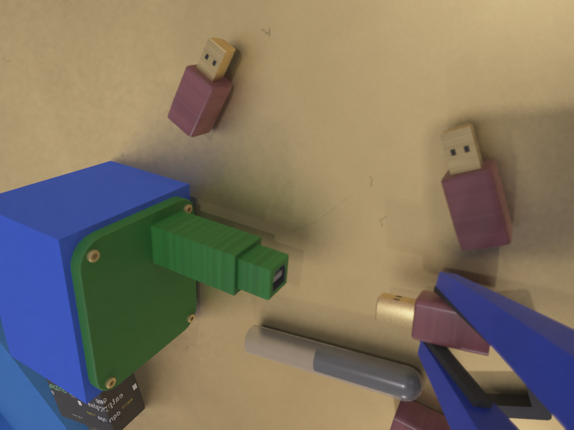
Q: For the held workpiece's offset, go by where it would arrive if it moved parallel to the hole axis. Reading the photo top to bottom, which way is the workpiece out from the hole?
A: Toward the top
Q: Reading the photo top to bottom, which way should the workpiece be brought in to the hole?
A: Toward the bottom
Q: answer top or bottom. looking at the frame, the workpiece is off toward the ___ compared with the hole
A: top
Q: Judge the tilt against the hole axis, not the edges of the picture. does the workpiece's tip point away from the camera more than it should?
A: yes
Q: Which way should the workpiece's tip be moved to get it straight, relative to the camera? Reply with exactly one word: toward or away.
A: toward
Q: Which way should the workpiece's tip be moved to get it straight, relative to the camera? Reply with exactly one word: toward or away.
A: toward
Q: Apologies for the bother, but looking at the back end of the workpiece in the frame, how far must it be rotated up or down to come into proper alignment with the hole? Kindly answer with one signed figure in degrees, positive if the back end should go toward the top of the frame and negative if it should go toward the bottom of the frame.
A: -7.8°
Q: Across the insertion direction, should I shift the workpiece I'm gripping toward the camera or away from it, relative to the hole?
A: I should shift it toward the camera.
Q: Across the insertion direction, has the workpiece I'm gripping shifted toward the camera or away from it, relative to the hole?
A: It has shifted away from the camera.
